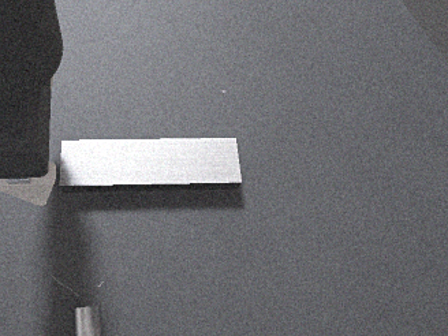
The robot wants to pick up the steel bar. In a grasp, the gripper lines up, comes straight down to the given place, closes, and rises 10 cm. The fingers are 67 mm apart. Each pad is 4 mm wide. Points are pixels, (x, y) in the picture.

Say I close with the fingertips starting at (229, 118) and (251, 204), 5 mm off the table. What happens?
It slips out as the fingers close.
